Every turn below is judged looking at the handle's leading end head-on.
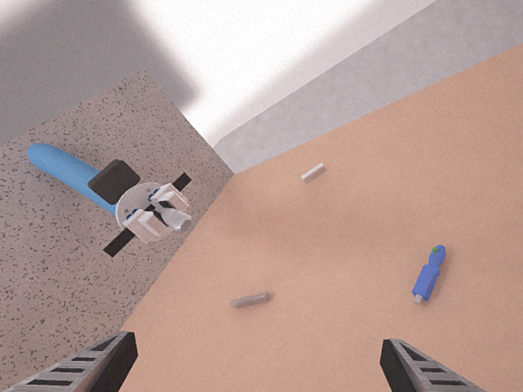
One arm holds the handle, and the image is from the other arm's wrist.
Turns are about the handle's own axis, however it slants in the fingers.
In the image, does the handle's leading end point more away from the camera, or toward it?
toward

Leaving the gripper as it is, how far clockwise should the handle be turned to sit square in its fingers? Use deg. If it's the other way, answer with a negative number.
9
